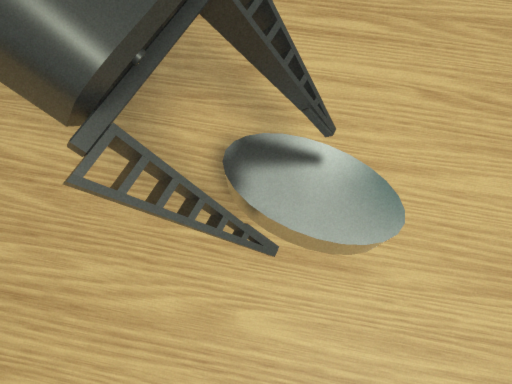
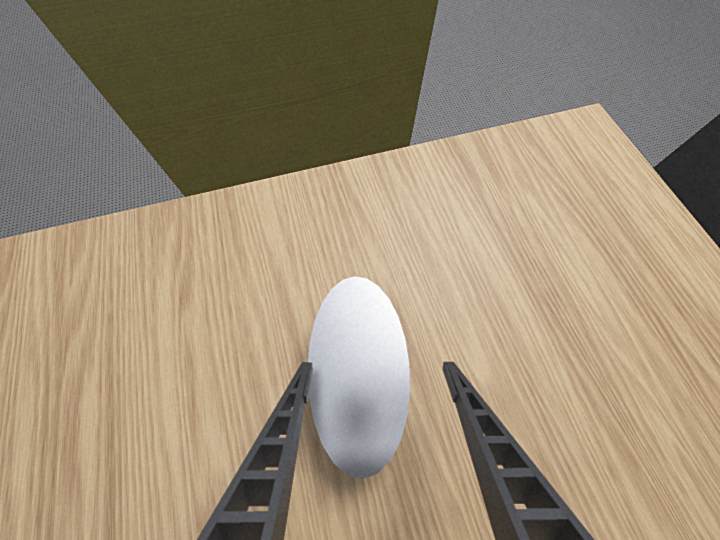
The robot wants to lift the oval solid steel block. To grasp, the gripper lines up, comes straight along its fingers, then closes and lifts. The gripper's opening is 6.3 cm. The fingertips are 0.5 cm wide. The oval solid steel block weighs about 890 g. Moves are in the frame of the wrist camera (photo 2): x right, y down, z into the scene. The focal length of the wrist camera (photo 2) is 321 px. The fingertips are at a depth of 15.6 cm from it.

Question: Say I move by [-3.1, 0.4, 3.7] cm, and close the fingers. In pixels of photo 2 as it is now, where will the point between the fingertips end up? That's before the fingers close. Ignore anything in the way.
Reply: [323, 353]

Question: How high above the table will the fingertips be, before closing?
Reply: 0.5 cm

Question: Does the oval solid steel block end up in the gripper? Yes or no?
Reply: No

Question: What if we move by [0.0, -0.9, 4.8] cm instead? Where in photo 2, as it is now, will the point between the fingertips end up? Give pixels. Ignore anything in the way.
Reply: [373, 328]
